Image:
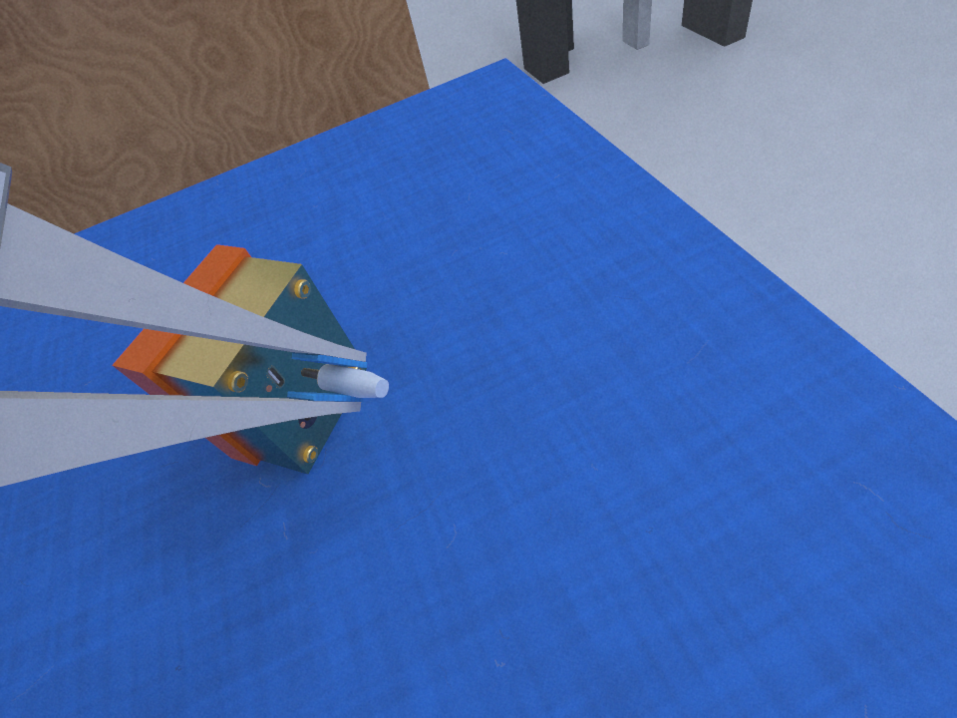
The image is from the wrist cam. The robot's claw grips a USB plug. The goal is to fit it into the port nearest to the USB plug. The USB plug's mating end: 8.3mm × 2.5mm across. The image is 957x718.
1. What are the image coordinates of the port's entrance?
[276, 377]
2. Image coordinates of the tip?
[309, 372]
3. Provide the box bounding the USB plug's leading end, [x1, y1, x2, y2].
[300, 367, 317, 377]
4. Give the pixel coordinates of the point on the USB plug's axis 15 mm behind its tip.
[350, 381]
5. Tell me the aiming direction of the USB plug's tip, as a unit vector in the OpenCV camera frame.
[-0.93, -0.17, 0.34]
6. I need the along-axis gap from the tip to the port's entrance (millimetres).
10.6 mm
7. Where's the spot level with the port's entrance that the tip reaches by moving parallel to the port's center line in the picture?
[281, 366]
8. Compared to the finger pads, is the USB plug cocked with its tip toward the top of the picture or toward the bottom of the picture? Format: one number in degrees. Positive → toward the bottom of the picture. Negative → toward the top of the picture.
-6
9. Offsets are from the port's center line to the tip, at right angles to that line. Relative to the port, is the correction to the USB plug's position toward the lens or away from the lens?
Toward the lens
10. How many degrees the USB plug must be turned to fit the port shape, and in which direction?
31° clockwise
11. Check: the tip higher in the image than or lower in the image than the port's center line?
Higher
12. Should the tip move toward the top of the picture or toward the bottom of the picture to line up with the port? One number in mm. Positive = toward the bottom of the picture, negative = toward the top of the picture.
3.6
